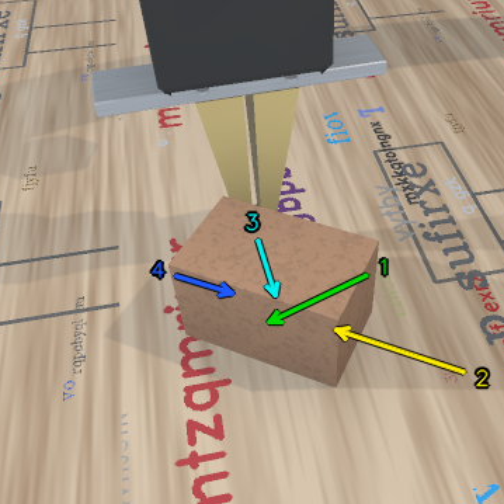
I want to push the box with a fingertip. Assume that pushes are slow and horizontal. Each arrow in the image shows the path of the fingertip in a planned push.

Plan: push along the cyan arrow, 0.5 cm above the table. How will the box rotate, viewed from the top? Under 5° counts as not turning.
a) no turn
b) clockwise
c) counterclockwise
c
